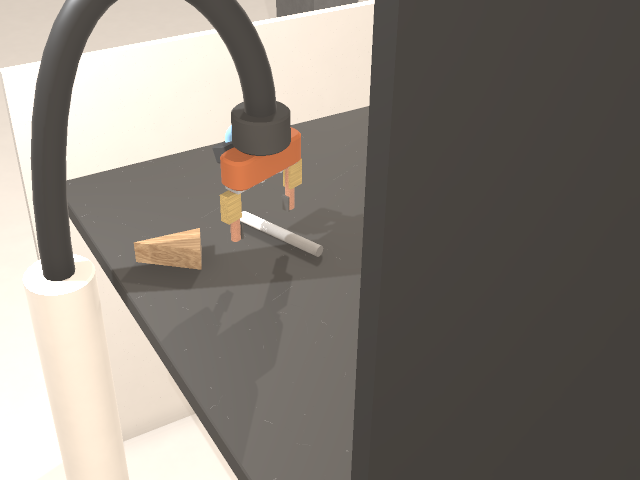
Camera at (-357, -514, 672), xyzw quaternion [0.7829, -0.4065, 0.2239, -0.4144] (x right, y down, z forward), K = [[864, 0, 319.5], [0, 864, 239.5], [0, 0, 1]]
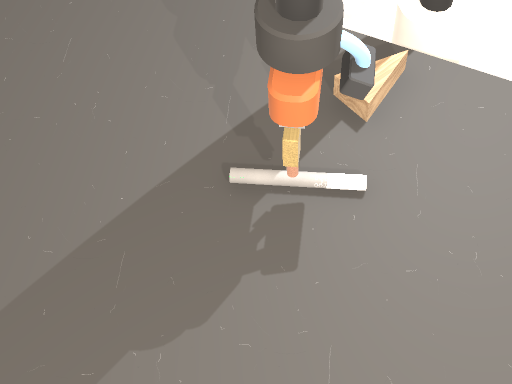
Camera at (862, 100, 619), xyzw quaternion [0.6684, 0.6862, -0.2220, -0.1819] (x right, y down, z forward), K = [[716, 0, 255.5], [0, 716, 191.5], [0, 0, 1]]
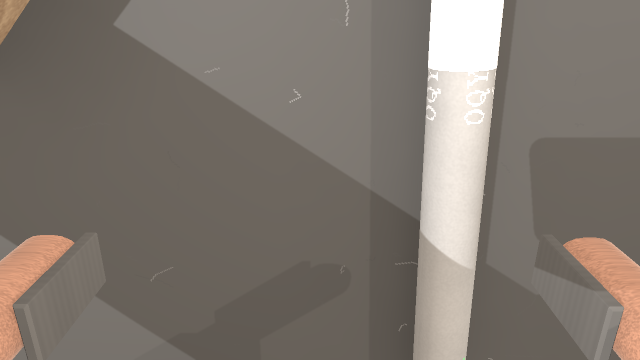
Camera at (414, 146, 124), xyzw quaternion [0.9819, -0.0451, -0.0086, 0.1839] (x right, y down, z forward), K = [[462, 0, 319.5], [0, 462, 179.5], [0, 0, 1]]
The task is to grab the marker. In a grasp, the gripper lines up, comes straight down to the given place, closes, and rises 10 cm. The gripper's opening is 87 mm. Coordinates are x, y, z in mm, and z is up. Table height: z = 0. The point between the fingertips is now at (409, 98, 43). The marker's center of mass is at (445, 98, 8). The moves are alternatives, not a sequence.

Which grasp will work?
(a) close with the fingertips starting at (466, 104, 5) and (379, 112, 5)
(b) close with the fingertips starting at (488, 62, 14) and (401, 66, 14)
(a)

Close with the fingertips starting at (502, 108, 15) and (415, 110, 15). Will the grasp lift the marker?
No

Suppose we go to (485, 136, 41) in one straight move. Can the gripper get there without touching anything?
Yes.
